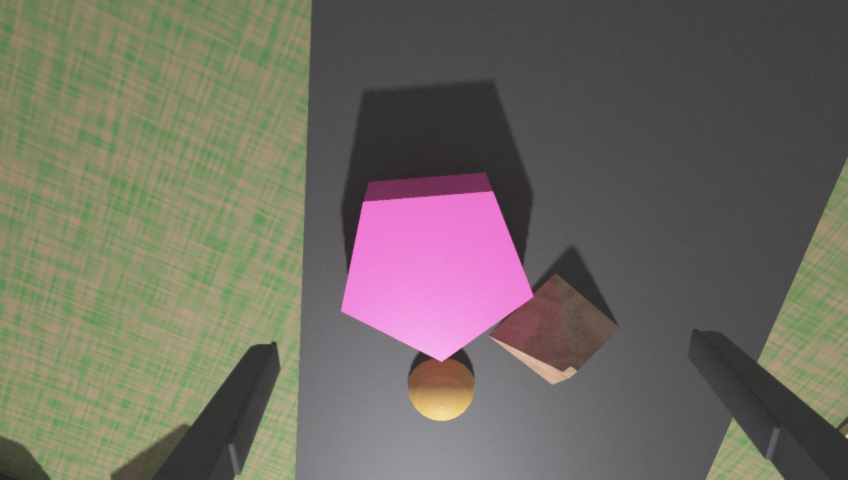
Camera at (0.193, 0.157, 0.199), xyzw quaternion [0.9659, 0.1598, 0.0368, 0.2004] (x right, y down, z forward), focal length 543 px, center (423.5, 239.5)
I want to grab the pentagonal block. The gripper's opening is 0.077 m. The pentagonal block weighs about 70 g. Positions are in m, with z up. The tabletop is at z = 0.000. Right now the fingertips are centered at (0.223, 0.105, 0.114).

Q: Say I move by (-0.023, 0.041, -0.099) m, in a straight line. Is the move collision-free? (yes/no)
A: yes

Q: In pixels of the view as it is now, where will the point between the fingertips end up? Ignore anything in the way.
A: (430, 47)

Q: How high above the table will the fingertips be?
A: 0.015 m

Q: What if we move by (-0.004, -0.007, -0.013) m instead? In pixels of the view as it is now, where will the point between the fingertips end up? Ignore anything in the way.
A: (448, 335)

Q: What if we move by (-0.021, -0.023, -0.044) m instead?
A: (365, 302)
